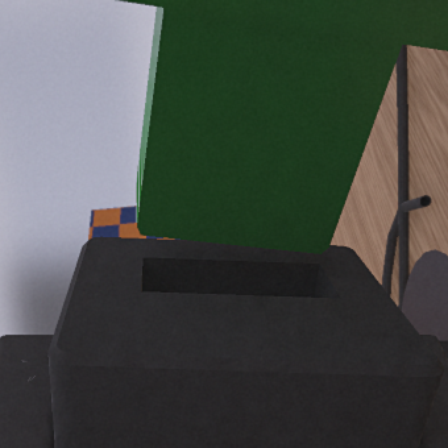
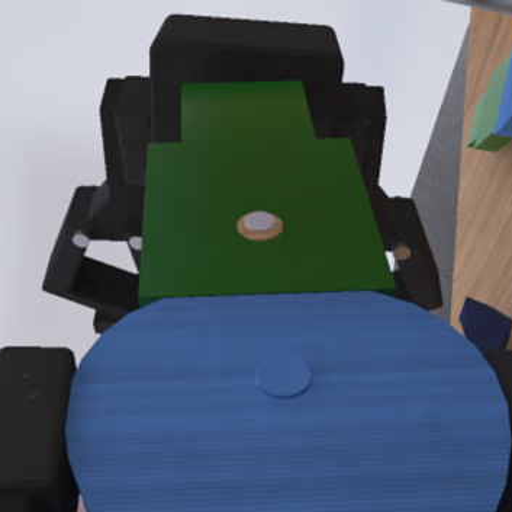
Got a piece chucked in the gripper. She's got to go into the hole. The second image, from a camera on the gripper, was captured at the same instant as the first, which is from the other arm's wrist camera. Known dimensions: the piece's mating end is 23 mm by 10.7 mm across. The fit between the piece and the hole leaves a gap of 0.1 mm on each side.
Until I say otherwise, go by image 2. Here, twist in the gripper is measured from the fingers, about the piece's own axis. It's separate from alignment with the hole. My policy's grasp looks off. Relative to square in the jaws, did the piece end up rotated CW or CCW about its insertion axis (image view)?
CCW

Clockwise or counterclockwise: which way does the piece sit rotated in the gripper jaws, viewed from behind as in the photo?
Counterclockwise

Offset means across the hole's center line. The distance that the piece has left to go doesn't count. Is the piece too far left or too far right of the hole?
left

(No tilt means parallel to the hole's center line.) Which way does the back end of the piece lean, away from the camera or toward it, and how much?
Away from the camera, 9 degrees.

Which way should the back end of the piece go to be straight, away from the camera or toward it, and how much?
Toward the camera, 9 degrees.

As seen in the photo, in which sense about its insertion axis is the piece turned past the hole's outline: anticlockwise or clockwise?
anticlockwise

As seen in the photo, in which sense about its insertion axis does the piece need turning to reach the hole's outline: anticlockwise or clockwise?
clockwise

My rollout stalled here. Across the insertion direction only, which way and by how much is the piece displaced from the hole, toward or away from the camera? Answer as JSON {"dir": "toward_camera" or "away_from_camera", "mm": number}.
{"dir": "toward_camera", "mm": 4}

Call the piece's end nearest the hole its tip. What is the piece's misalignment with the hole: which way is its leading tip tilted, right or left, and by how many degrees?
Left, 6 degrees

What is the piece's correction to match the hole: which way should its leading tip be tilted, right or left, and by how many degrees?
Right, 6 degrees

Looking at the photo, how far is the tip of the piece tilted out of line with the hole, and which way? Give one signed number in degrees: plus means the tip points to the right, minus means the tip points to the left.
-6°
